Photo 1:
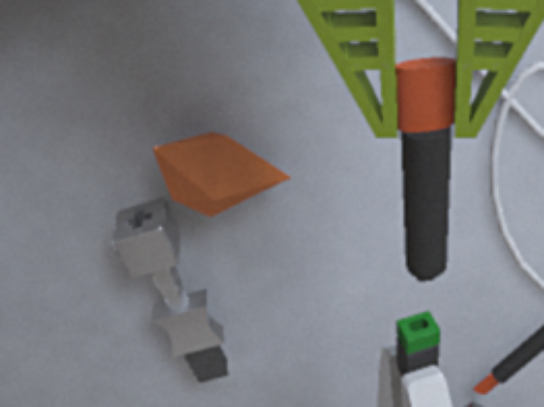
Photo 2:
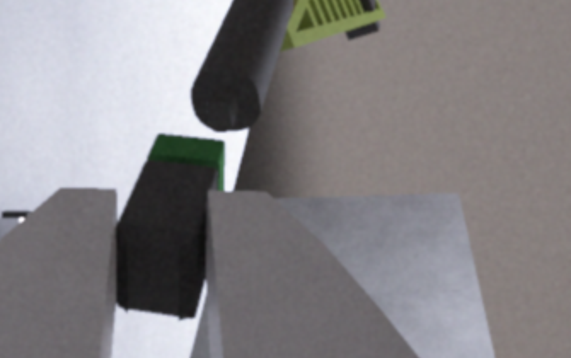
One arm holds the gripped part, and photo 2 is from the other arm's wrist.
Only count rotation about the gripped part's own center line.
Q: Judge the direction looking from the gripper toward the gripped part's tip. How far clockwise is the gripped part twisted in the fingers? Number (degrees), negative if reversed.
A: -14
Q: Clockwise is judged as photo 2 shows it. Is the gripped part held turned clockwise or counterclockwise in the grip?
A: clockwise
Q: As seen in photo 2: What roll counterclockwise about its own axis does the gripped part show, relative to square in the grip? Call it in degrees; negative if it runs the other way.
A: -14
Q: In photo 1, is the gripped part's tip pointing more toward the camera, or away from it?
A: away
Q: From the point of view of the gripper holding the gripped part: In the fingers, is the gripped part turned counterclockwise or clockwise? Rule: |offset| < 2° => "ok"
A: counterclockwise
